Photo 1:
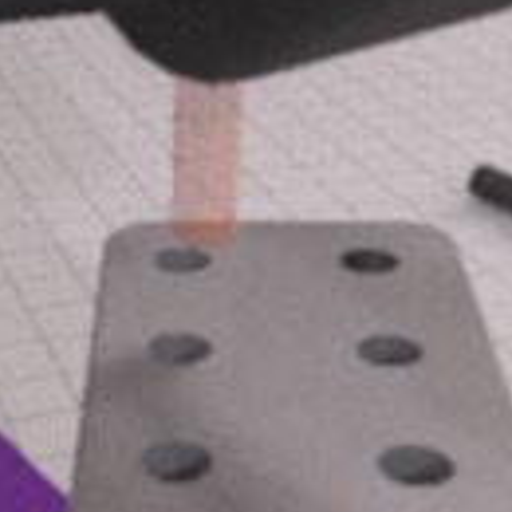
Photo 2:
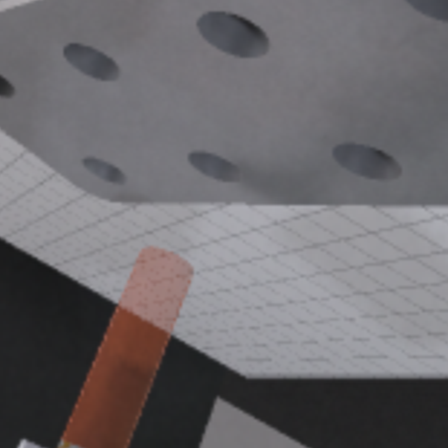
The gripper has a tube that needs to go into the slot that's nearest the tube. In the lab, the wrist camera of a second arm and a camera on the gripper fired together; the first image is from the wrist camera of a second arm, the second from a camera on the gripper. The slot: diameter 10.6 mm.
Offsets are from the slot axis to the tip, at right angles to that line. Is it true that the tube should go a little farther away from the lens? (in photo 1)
Yes
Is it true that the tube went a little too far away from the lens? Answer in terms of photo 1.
No
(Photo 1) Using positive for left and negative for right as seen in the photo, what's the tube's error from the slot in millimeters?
-3.5 mm
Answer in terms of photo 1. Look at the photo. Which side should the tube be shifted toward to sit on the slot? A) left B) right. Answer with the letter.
A
